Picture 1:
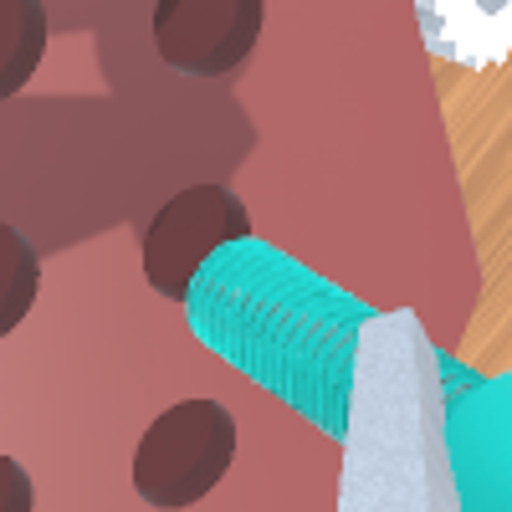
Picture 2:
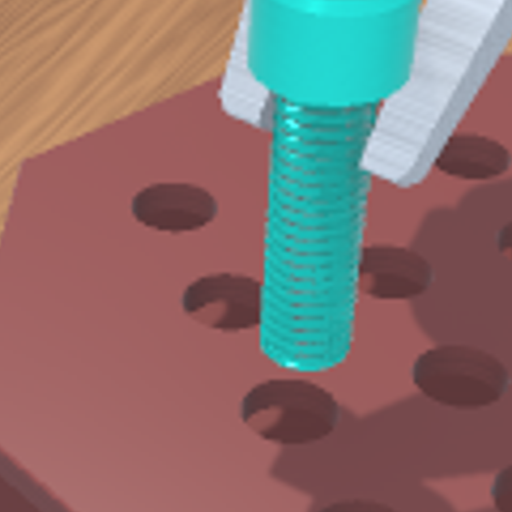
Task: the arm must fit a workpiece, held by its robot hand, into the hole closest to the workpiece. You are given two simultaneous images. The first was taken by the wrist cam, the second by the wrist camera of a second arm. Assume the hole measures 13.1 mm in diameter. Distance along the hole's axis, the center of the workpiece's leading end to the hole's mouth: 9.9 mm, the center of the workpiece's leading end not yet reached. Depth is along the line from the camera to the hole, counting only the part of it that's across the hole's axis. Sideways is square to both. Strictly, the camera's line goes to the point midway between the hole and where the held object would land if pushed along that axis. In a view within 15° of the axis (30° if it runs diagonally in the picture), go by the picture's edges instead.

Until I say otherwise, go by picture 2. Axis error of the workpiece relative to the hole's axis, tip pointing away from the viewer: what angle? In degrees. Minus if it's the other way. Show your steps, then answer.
If it were straight, the workpiece would be seen about 52° from end-on
It's seen about 52° from end-on
Its tail end leans 52 - 52 = 0°
=> 0

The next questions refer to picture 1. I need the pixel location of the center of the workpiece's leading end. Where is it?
(233, 290)

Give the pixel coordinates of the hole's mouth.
(197, 243)

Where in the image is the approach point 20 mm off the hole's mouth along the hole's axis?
(307, 315)

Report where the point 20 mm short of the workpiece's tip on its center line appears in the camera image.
(353, 372)

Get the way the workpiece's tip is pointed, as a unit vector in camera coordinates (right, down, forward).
[-0.60, -0.26, 0.76]

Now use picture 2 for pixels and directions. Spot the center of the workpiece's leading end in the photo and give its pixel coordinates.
(304, 344)

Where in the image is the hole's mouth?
(290, 410)

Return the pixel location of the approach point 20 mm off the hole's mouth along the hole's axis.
(300, 288)

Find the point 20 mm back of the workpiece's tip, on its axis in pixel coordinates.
(316, 213)

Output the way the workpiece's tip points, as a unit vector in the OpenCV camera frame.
[-0.02, 0.73, 0.69]

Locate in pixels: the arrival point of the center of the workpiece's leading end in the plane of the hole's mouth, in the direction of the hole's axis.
(299, 402)

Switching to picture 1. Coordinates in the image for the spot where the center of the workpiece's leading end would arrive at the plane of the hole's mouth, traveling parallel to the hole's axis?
(182, 256)
